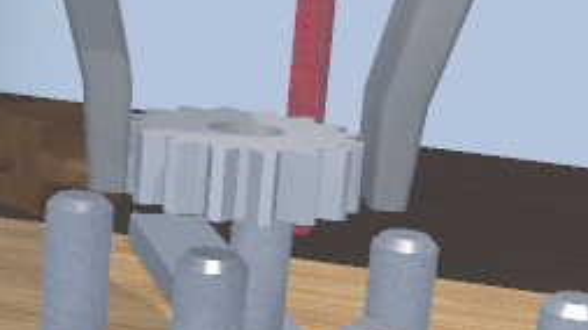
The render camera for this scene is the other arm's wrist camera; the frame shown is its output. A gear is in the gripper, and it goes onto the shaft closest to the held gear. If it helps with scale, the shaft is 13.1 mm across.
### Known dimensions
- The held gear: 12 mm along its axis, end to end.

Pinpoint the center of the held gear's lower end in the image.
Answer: (240, 196)
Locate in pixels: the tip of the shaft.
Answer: (213, 253)
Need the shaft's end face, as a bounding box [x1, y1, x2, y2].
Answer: [187, 246, 239, 260]
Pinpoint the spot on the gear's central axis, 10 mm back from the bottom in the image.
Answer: (245, 140)
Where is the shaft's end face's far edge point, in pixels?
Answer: (214, 247)
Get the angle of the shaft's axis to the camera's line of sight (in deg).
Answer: 75
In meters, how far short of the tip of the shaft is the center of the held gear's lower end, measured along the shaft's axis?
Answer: 0.011 m
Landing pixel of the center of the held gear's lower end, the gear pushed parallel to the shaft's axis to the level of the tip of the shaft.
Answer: (235, 254)
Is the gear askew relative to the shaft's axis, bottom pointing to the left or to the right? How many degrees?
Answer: 0°
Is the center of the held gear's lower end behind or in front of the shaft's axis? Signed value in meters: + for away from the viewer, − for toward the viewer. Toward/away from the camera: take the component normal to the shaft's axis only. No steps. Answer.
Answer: 0.000
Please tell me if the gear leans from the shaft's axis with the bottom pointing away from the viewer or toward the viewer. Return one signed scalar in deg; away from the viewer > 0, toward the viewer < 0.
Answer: 0
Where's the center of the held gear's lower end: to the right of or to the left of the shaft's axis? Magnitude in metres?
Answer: 0.004 m right
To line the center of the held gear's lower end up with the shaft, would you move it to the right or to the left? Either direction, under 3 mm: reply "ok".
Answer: Left
